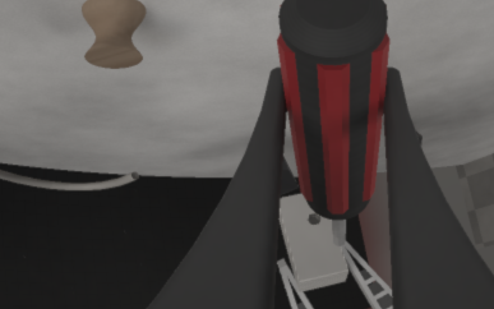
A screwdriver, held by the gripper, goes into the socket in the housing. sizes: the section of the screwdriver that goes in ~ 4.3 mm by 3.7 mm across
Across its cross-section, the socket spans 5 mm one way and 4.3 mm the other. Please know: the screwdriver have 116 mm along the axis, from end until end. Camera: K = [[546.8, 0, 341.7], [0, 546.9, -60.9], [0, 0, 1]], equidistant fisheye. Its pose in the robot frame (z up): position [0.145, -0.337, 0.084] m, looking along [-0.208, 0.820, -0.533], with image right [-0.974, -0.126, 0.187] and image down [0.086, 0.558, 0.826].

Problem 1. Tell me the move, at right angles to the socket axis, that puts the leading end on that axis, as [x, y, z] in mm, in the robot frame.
[5.5, 3.5, -12.9]
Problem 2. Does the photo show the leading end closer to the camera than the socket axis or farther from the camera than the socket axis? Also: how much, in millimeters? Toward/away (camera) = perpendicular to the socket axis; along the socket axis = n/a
Closer, 10.8 mm
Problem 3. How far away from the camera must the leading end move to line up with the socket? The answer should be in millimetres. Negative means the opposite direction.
10.8
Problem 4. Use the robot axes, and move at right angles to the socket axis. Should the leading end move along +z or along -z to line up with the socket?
-z
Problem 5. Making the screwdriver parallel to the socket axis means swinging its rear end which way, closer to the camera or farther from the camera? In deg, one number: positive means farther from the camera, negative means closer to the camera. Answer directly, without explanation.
0
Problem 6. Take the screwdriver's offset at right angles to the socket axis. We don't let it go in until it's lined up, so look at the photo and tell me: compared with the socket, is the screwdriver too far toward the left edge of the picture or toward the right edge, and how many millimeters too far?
Toward the right edge, 9.6 mm
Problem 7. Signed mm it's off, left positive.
-9.6 mm
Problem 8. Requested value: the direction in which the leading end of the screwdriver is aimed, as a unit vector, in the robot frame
[-0.07, 0.95, 0.29]
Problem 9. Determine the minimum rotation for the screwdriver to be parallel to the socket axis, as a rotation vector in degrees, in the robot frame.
[-2, 1, -4]
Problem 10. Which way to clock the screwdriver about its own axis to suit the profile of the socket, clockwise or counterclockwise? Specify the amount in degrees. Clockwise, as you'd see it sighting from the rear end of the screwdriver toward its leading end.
Unclear from this view: somewhere between 19° clockwise and 9° counterclockwise. A closer look or another angle would help.
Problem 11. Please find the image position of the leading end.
[339, 241]
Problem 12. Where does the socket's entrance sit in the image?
[314, 218]
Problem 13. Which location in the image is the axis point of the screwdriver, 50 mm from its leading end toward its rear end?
[337, 180]
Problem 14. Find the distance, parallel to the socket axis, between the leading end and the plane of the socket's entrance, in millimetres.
11.3 mm
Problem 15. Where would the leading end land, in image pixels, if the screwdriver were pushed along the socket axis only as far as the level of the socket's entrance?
[337, 250]
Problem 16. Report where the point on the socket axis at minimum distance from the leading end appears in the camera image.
[315, 208]
